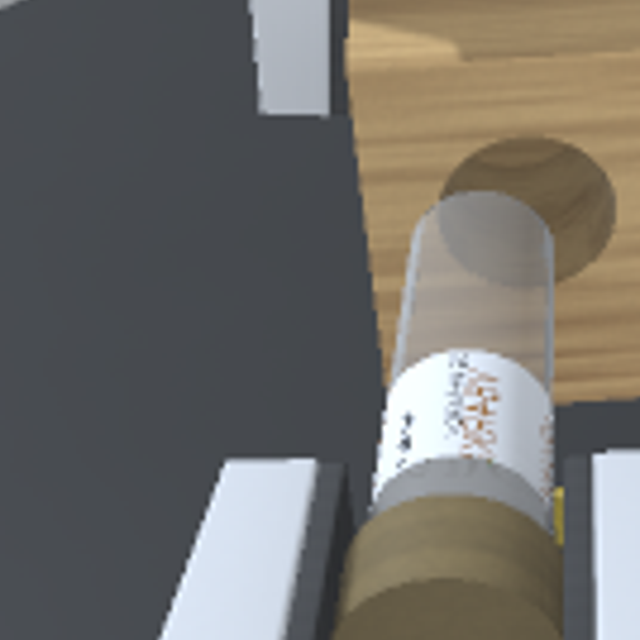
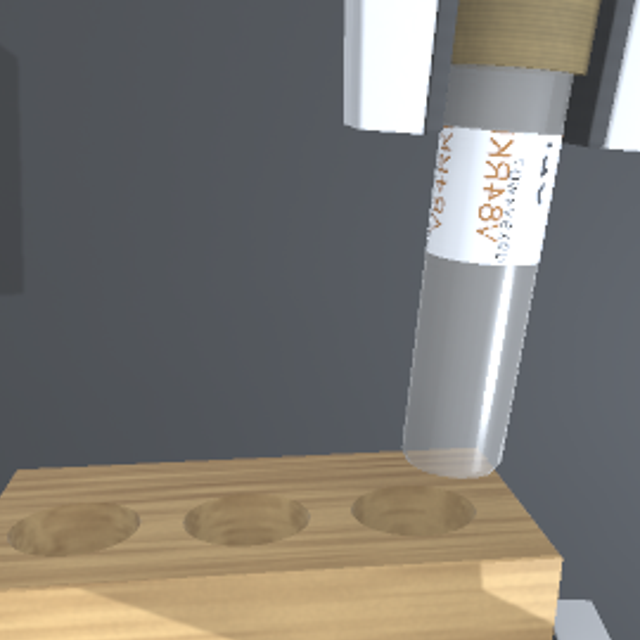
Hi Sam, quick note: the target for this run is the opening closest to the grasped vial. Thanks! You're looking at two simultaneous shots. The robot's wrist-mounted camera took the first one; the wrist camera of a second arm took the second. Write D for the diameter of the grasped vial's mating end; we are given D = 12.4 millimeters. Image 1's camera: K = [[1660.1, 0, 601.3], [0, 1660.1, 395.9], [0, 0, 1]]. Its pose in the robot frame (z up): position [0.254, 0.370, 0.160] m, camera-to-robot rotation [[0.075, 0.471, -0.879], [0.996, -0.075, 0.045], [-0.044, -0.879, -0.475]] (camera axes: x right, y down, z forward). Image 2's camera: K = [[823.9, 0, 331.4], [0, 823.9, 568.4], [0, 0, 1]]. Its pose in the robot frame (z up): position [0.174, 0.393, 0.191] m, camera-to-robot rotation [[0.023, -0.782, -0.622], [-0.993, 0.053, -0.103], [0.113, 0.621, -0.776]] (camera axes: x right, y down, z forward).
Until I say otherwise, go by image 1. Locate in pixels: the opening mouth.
(527, 215)
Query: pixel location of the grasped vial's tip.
(483, 247)
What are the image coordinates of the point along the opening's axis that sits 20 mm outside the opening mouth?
(542, 348)
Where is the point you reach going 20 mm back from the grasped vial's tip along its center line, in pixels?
(472, 383)
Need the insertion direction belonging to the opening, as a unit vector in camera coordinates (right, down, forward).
[-0.10, -0.63, 0.77]
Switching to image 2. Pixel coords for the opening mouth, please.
(413, 509)
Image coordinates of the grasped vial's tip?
(450, 460)
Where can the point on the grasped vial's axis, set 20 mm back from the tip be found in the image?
(475, 296)
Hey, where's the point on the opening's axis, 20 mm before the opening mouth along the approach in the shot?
(418, 355)
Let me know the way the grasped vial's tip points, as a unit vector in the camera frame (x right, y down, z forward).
[-0.07, 0.86, 0.50]
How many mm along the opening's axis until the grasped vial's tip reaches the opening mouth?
7 mm
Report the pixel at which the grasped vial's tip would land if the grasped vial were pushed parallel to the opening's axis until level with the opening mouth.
(447, 512)
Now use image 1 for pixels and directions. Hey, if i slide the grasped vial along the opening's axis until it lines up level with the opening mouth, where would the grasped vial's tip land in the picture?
(480, 203)
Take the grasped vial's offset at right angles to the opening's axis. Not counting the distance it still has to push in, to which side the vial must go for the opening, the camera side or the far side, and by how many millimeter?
To the far side, 2 mm.
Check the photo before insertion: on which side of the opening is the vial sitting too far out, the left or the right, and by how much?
The left, 4 mm
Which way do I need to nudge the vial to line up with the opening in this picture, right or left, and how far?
Right, 4 mm
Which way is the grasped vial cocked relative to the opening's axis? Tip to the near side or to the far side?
Far side
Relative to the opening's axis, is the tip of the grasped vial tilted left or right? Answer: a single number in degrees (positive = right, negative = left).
5
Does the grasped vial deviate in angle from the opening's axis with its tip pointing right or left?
Right
